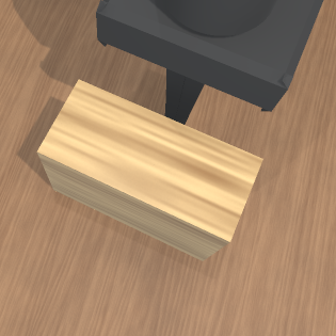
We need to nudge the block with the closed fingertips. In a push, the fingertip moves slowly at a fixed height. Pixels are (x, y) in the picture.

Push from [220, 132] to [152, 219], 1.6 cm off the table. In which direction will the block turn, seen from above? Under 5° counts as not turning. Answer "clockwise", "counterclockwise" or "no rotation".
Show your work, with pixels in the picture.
In the picture, it goes mostly down.
The center of mass is at [144, 176]. Projected to the push's height, it's at [142, 186].
The push's line passes right of the center of mass.
Pushing down, right of the center of mass, turns it clockwise.
Answer: clockwise
